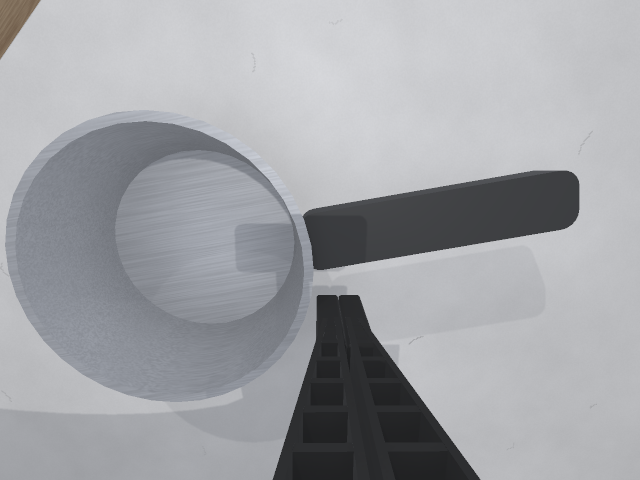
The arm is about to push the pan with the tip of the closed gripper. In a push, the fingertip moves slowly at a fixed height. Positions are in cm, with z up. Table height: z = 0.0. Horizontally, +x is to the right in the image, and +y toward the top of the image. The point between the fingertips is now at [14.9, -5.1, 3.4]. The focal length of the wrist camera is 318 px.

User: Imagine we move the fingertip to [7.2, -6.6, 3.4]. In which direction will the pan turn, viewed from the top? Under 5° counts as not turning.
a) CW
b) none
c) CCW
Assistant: a

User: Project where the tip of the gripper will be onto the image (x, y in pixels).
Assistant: [163, 347]

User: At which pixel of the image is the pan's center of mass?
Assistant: [210, 247]

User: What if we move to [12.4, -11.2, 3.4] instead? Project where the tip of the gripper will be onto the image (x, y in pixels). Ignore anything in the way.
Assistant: [284, 433]

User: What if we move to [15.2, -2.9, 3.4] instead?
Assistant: [344, 267]

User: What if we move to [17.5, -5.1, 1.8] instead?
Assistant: [388, 300]

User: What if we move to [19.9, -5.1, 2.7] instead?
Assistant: [444, 308]

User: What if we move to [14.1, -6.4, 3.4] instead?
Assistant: [320, 341]

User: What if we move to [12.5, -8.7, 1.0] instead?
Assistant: [288, 358]

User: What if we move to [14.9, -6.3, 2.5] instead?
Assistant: [335, 330]
